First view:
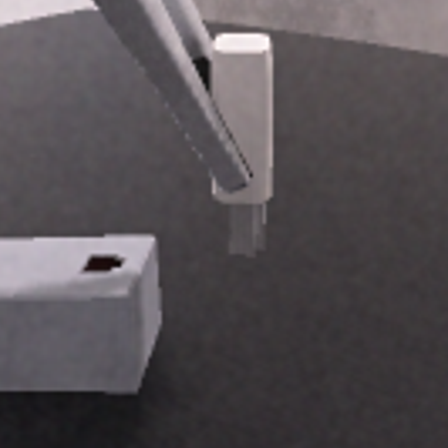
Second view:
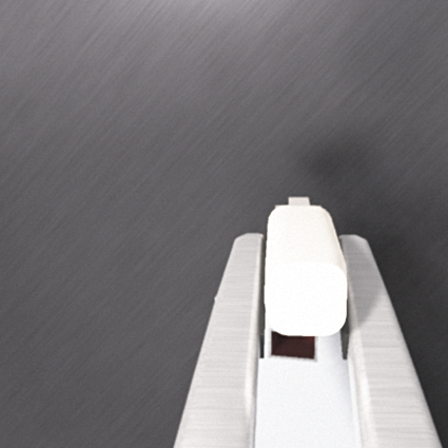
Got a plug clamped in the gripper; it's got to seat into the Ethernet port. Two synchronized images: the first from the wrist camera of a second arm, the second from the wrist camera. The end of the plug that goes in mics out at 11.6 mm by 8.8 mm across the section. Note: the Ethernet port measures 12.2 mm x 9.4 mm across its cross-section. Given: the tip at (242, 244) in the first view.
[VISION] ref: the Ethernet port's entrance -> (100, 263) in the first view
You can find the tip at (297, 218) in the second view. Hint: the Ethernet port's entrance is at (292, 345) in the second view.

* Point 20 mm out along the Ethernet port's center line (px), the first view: (93, 191)
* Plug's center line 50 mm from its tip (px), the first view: (241, 59)
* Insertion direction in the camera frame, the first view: [0.06, 0.85, 0.52]
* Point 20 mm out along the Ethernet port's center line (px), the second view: (281, 385)
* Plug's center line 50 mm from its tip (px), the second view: (306, 289)
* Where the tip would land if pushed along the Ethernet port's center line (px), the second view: (300, 212)
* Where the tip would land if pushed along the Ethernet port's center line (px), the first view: (243, 264)
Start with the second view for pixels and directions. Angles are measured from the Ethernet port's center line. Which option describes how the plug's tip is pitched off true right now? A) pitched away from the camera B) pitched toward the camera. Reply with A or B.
A
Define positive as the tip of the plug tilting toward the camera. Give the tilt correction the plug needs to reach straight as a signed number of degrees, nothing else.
5
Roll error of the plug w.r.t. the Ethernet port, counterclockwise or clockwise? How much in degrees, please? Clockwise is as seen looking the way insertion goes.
0°
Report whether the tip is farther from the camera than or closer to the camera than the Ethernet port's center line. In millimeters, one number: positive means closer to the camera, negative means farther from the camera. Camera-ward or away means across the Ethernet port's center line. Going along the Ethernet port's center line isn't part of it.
36.2
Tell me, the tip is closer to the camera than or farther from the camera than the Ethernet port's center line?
Closer
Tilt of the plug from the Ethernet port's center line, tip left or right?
Left
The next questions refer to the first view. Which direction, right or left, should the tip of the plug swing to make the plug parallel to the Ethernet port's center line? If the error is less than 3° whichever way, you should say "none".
none
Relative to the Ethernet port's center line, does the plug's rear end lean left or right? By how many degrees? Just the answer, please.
Right, 1°
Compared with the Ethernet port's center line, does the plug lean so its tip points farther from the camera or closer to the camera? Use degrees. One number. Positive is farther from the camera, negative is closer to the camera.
9
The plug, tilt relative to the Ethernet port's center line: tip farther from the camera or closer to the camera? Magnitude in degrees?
Farther, 9°
